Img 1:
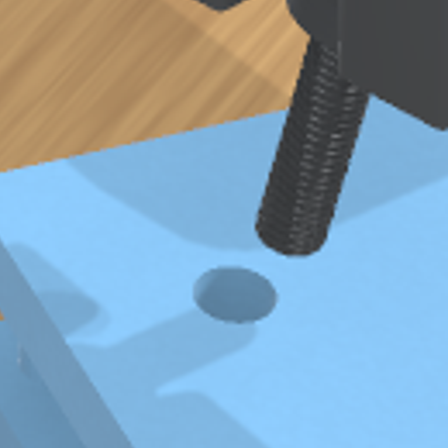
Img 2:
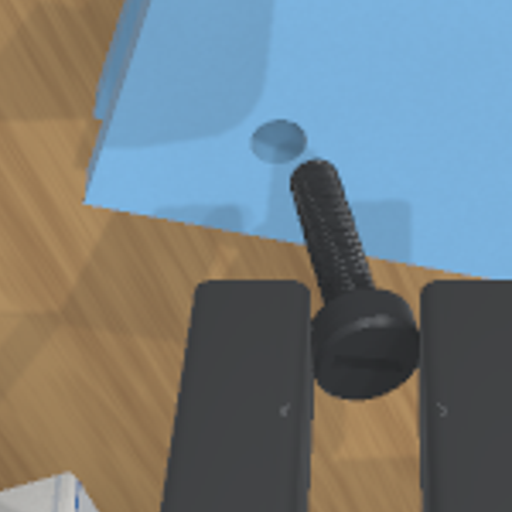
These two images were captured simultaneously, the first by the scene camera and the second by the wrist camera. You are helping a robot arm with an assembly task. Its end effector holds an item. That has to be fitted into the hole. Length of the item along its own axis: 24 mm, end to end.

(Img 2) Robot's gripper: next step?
Tilt the item's rear end 7.1° left, pivoting on its tip. Shift the item 3.1 mm left and 0.9 mm away from the camera. Then guide it straight in.
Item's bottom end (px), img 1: (289, 232)
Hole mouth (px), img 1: (234, 294)
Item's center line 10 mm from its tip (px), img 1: (322, 124)
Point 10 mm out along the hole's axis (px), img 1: (250, 181)
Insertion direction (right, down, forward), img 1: [-0.11, 0.71, 0.70]
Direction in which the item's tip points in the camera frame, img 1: [-0.21, 0.64, 0.74]
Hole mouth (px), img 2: (278, 142)
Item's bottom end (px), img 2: (313, 177)
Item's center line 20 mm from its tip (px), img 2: (359, 328)
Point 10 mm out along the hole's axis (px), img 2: (283, 209)
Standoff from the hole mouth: 7.0 mm
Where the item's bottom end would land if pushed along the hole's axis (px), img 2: (308, 131)
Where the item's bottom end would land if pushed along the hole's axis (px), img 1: (278, 311)
